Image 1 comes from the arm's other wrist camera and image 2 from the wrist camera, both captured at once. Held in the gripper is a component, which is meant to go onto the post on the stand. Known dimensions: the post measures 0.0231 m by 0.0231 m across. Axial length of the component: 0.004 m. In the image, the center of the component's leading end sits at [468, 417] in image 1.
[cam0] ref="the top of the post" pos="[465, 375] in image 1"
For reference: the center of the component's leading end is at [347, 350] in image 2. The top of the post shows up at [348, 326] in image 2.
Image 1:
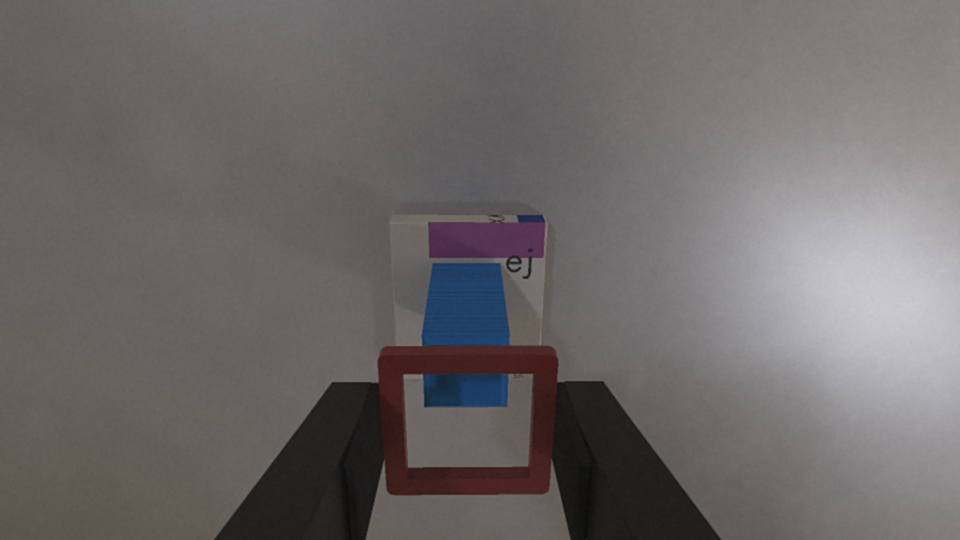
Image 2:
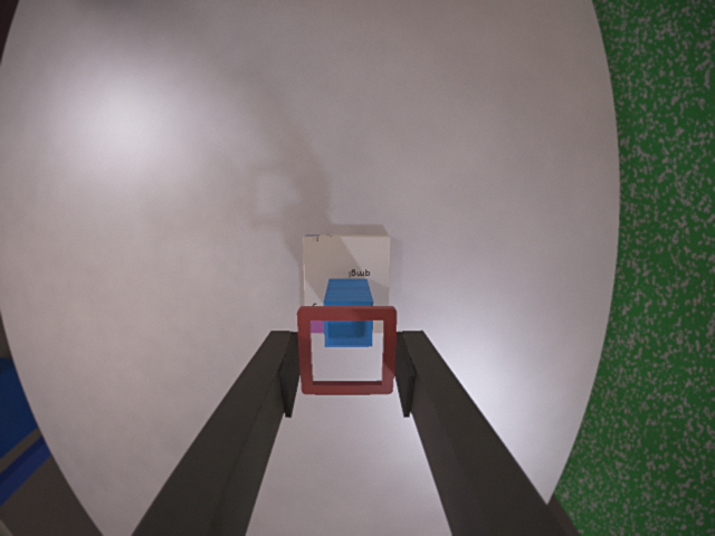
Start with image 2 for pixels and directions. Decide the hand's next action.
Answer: Shift the component 3 mm toward the camera. Then slide it straight on.
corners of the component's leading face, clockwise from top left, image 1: [379, 345], [556, 344], [547, 482], [389, 483]
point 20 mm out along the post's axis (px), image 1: [465, 423]
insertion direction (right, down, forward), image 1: [-0.02, -0.39, 0.92]
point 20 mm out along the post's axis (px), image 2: [348, 343]
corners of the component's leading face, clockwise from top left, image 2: [298, 305], [396, 305], [391, 389], [302, 389]
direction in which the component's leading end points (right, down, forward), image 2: [-0.02, -0.18, 0.98]
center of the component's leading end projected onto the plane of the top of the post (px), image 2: [347, 331]
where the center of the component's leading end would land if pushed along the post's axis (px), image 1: [468, 367]
